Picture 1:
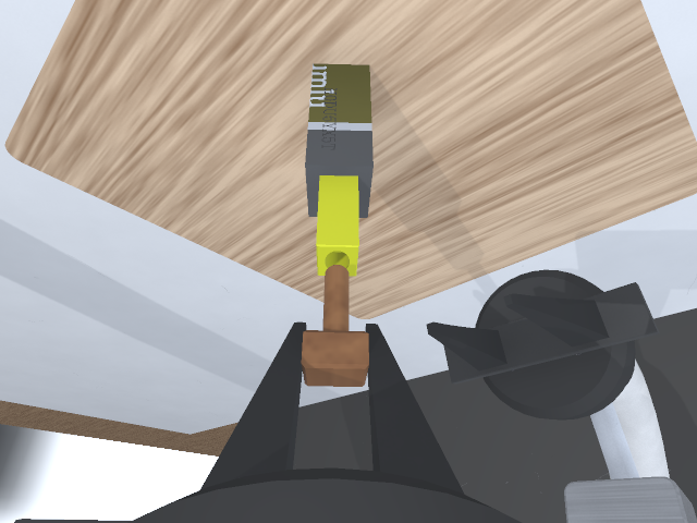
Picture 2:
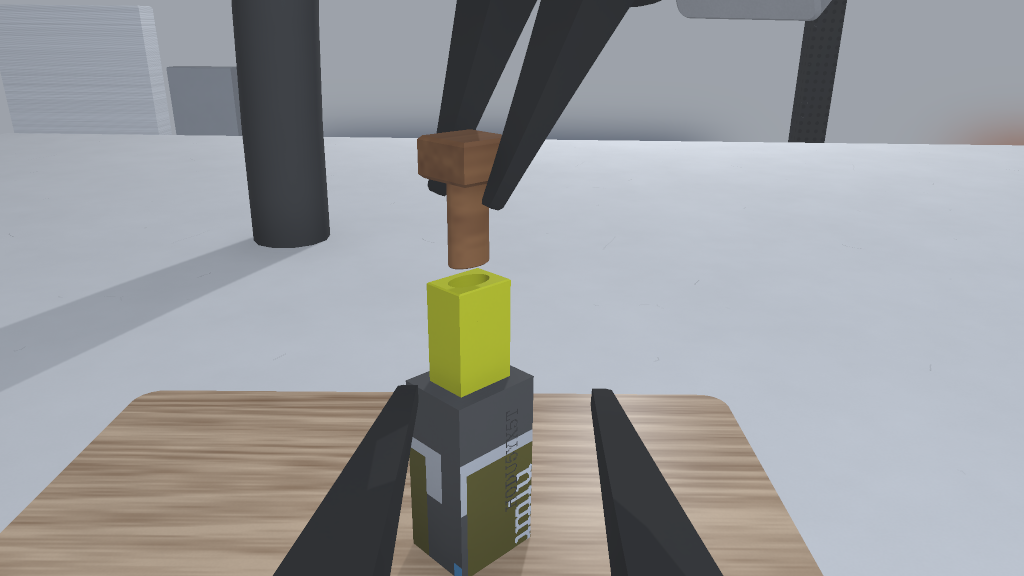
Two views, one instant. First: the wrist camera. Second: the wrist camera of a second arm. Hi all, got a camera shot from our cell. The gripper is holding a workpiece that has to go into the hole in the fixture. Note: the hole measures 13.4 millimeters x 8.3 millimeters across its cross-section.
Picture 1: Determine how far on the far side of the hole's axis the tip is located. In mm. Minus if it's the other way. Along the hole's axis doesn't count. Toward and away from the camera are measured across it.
0

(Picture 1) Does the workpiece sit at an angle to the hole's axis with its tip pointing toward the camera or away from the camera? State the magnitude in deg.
0°

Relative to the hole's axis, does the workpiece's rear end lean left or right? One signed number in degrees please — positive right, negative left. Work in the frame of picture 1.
0
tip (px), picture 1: x=337, y=274
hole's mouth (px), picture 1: x=337, y=262
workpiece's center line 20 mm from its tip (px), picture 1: x=335, y=331
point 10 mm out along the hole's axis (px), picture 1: x=336, y=288
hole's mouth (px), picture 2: x=468, y=280
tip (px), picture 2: x=469, y=263
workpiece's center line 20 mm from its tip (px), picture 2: x=468, y=191
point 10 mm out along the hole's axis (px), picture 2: x=468, y=245
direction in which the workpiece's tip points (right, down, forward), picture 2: [-0.01, 0.94, 0.35]
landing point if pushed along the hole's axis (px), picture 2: x=469, y=280
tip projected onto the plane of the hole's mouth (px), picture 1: x=337, y=261
